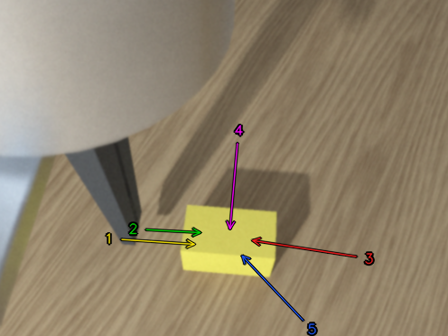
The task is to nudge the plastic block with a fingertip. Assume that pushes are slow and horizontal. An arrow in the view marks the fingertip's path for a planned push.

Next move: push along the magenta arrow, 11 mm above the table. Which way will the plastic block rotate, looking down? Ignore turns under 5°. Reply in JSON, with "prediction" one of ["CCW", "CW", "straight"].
{"prediction": "straight"}
